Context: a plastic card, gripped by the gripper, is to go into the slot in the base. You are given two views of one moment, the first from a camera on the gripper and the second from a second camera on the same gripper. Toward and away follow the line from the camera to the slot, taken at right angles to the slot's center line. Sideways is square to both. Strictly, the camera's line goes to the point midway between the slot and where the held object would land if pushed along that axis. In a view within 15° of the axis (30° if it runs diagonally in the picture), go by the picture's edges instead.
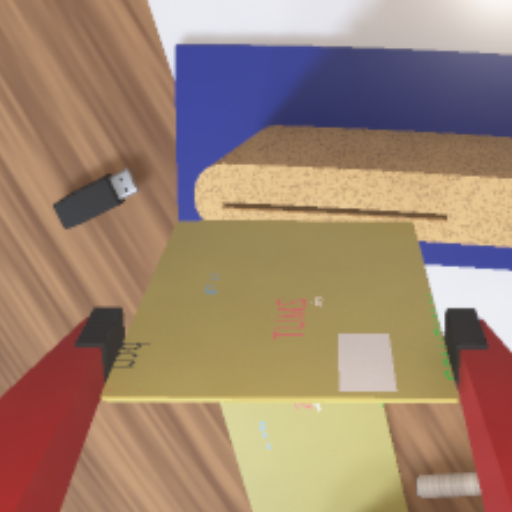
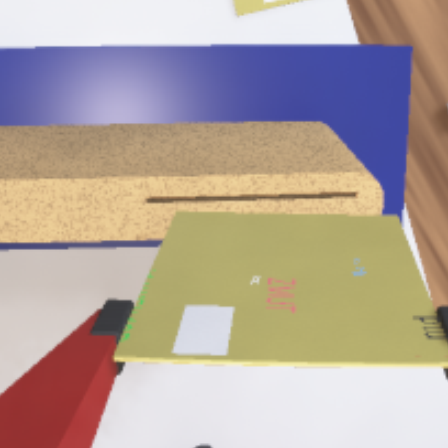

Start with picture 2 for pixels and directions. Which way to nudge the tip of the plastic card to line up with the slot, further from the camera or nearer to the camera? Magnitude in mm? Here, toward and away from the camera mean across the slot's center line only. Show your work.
Picture 2: tip at (286, 215), slot at (252, 198)
Picture 1: tip at (294, 222), slot at (333, 210)
Let g be the gap along the axis, d the offset away from picture 2's camera, and s the offset to the right in picture 2
s ≈ 5.9 mm
In picture 2 it looks 7.0 mm out along the axis: 0.33 g + 0.94 d - 0.04 s = 7.0
In picture 1 it looks 7.1 mm out along the axis: 0.29 g - 0.51 d + 0.81 s = 7.1
Solving: g = 13.3 mm, d = 3.0 mm
Answer: 3.0 mm nearer

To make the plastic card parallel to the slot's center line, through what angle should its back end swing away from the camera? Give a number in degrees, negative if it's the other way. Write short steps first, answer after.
Tip at (286, 215)
50 mm back along its center line: (285, 285)
If it were straight, that would be at (329, 297)
The difference has a component of 27.9 px nearer to the camera
At about 4.67 px/mm, that's 27.9 / 4.67 = 6.0 mm
Its back end leans asin(6.0 / 50) = 7° that way, so its tip points further from the camera
Answer: 7

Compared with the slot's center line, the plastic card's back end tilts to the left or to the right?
left

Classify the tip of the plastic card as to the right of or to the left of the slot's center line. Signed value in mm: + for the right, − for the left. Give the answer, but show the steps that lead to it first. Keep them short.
Tip at (286, 215), slot at (252, 198)
Gap along the axis ≈ 13.2 mm
Pushed straight in, it lands at (278, 198)
Its miss has a component of 23.2 px to the right
Scale that way ≈ 3.92 px/mm
Offset = 23.2 / 3.92 = 5.9 mm
Answer: 5.9
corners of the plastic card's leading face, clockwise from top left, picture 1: (183, 220), (407, 221), (407, 225), (183, 224)
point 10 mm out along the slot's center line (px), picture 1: (326, 221)
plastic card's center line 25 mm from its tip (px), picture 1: (291, 259)
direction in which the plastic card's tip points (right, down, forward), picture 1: [-0.04, -0.42, 0.90]
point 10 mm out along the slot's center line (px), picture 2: (258, 210)
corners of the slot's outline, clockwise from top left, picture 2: (149, 198), (352, 193), (352, 197), (149, 203)
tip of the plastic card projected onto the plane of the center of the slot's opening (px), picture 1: (305, 208)

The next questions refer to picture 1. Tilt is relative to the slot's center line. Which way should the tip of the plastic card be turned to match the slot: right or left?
Right

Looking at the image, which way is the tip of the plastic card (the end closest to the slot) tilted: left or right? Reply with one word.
left
